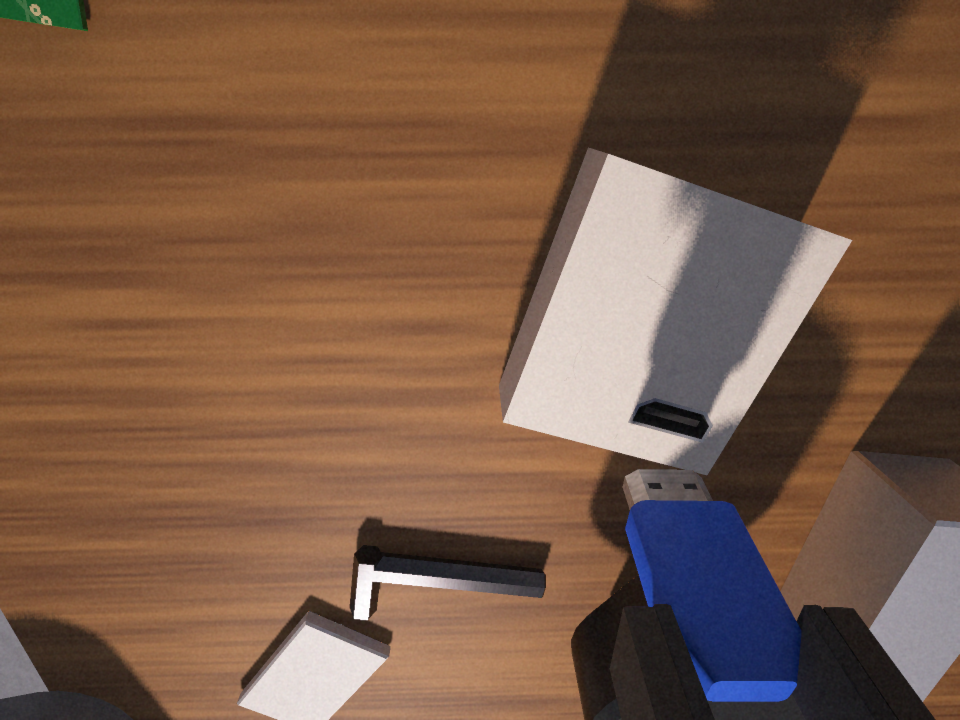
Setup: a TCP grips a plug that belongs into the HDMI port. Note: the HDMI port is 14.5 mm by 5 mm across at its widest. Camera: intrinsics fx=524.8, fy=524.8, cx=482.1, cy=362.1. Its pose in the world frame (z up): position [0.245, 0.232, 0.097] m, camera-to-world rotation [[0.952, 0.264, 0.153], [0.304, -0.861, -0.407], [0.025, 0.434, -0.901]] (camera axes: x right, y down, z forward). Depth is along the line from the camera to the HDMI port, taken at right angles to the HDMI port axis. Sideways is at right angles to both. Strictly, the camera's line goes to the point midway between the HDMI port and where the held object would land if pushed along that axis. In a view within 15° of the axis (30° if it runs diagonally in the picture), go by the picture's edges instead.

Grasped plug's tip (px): (662, 477)
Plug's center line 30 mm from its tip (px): (729, 639)
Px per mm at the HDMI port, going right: 5.5
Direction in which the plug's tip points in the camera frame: [-0.01, -0.54, 0.84]
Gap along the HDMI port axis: 6.6 mm
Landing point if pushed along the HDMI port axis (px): (651, 456)

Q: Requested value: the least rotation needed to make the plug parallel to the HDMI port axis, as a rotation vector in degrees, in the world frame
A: [-7, -1, 0]

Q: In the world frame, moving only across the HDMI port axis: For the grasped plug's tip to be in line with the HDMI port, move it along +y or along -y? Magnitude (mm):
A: +y, 8.9 mm

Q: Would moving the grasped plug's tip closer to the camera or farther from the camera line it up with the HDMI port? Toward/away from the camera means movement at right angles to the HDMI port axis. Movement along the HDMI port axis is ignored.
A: Closer

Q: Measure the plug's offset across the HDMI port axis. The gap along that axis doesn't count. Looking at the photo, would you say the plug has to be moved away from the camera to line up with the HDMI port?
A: No

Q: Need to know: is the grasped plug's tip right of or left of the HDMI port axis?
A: Left

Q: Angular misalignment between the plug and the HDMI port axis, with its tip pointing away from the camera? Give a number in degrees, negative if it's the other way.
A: -5

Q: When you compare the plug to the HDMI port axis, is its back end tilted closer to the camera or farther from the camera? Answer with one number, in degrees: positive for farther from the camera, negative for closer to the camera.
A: 5

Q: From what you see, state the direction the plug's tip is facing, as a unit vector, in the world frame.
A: [-0.02, 0.12, -0.99]

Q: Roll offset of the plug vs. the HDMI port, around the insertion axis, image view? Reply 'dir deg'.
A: ccw 16

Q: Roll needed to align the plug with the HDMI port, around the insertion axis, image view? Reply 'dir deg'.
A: cw 16

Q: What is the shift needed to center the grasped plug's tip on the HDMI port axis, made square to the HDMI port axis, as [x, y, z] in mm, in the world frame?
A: [0.3, 8.9, 0.0]
